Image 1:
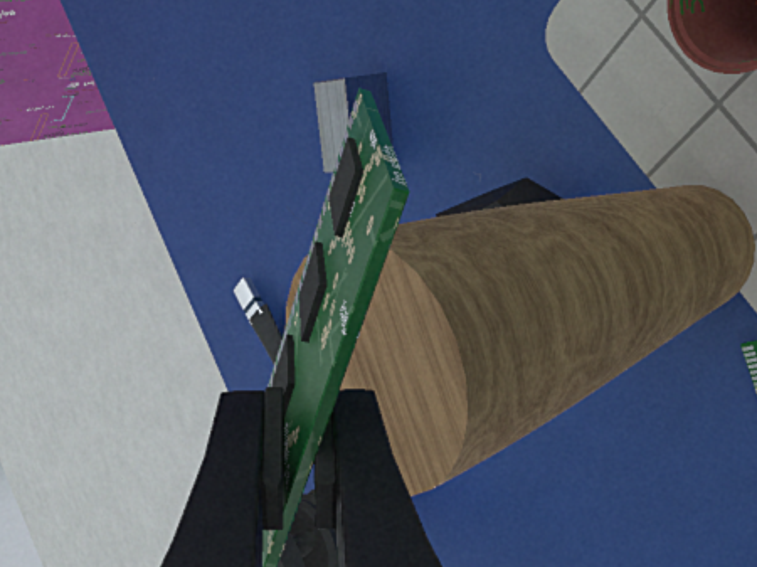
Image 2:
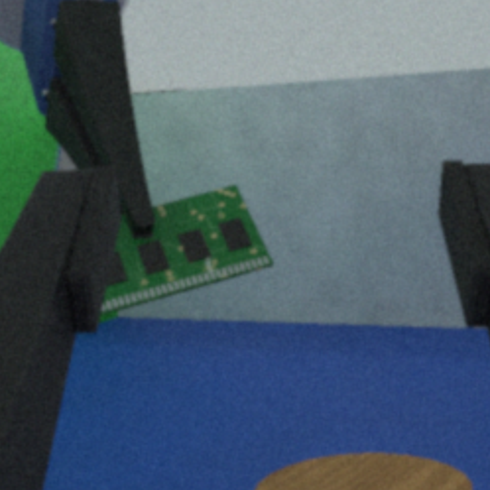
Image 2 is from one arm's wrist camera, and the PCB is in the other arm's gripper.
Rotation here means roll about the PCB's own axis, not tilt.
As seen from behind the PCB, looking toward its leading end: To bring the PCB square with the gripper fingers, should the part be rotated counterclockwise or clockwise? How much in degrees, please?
Counterclockwise, 16 degrees

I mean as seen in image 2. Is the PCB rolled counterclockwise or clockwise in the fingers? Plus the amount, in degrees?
Counterclockwise, 16 degrees

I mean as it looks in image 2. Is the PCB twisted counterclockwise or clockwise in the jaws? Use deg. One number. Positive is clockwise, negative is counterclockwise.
-16
